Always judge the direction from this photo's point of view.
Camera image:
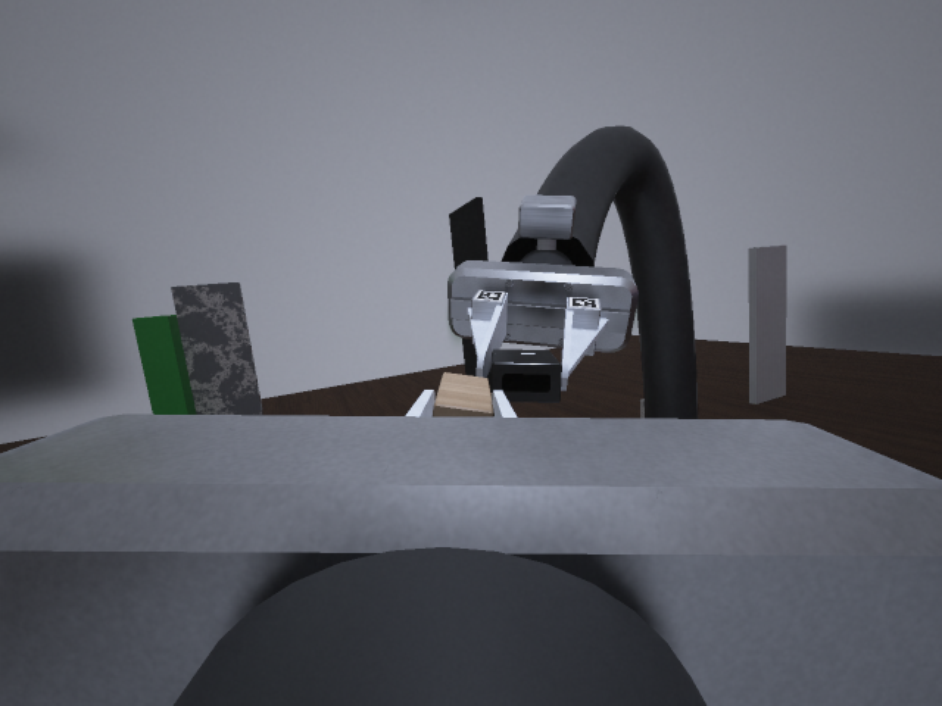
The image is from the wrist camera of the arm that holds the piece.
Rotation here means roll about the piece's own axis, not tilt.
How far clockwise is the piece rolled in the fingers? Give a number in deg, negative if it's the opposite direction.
7

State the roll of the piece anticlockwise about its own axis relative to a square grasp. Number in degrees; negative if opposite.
-7

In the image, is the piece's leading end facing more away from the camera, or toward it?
away
